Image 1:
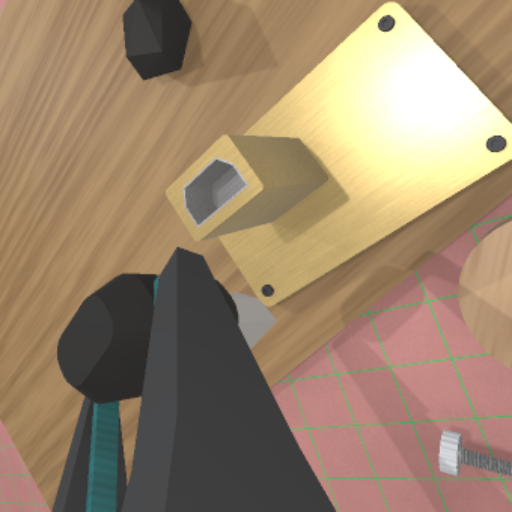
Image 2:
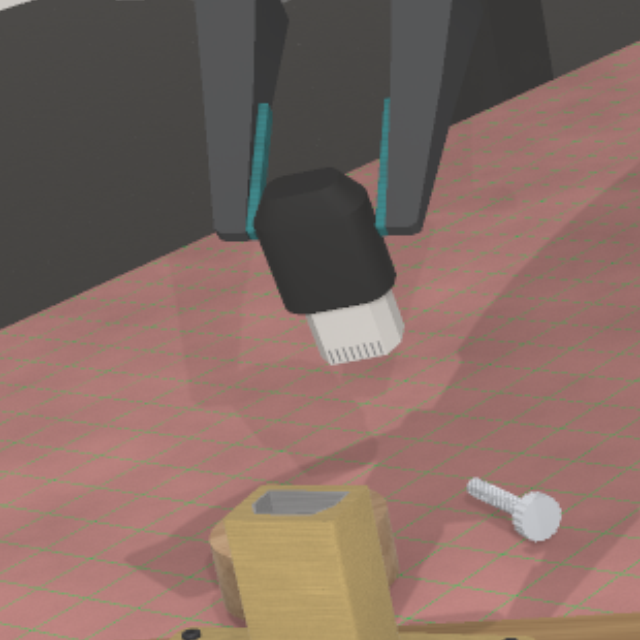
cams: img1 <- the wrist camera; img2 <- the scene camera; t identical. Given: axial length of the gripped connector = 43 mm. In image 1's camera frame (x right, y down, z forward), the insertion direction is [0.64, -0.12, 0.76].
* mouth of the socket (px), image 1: (210, 189)
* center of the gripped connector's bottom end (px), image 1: (237, 330)
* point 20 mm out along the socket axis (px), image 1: (167, 195)
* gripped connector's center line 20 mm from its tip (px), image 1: (176, 334)
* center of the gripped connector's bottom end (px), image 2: (362, 347)
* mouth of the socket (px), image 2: (296, 502)
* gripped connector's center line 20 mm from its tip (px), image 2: (333, 272)
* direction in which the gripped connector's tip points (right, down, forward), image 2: [0.22, 0.80, 0.56]
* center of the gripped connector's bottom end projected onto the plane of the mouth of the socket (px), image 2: (379, 436)
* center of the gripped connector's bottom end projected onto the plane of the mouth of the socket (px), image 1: (277, 306)
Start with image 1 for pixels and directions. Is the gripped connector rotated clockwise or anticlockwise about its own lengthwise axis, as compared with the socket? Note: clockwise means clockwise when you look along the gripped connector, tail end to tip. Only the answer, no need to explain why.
anticlockwise
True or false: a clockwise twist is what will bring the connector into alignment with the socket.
True
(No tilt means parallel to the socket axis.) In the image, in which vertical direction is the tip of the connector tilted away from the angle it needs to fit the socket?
Down
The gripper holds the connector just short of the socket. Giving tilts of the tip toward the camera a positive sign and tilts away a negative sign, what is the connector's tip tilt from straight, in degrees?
+3°
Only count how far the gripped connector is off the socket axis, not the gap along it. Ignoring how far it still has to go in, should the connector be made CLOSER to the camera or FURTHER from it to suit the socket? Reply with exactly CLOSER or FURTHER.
FURTHER
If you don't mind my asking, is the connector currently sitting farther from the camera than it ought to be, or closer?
closer
